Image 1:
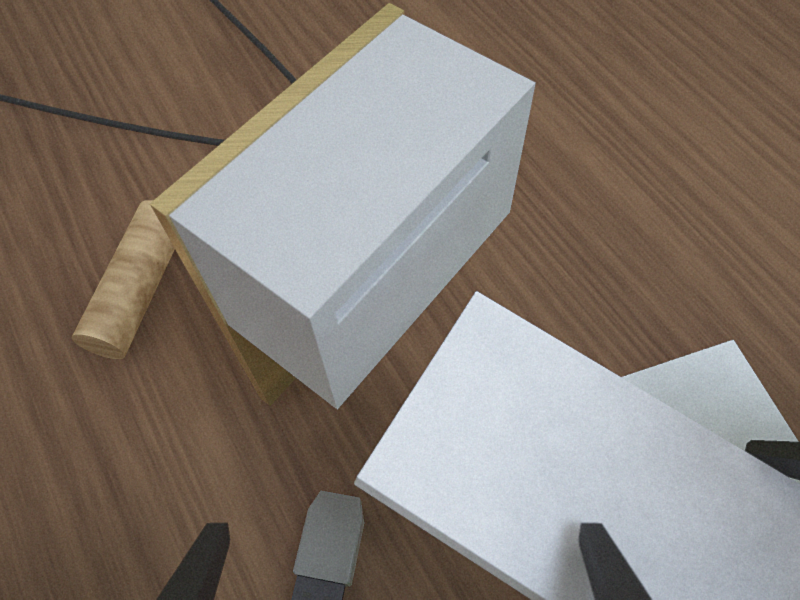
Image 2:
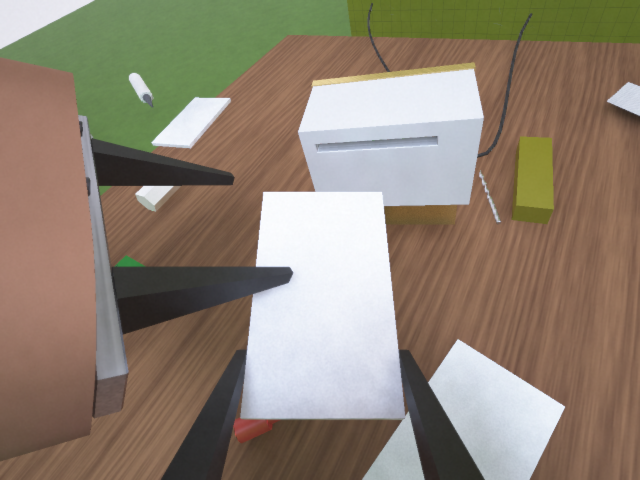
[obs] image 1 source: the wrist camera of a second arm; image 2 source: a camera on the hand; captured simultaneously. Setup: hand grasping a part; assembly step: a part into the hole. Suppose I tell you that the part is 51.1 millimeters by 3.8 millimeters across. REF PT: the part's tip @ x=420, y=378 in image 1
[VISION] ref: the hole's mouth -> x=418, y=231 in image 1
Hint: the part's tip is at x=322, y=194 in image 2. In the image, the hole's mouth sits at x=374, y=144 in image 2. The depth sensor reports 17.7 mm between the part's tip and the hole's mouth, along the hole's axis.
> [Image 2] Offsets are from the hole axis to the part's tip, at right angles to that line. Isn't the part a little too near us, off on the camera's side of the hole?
No
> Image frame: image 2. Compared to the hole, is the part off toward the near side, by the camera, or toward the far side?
Toward the far side, 16.7 mm.
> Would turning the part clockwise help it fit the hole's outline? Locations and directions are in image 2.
No.
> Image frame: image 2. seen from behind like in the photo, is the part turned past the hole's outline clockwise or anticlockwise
clockwise
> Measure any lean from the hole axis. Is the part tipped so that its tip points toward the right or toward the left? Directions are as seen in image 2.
Its tip points toward the left.
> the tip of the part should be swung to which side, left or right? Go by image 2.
right
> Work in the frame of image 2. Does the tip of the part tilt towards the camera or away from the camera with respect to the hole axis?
towards
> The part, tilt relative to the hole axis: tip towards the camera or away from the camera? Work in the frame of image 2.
towards
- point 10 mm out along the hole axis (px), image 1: x=457, y=256
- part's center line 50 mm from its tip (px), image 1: x=639, y=514
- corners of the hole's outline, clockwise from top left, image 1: x=490, y=149, x=488, y=162, x=338, y=323, x=336, y=312
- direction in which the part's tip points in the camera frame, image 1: [-0.85, -0.52, 0.11]
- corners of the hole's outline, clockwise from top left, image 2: x=315, y=144, x=437, y=136, x=437, y=145, x=317, y=152
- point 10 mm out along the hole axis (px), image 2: x=372, y=160
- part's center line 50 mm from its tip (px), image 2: x=322, y=304
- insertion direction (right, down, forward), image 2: [0.16, -0.78, 0.61]
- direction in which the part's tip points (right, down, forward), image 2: [0.00, -0.87, 0.50]
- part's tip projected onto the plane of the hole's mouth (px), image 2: x=328, y=167
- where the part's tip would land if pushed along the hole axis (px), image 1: x=354, y=330
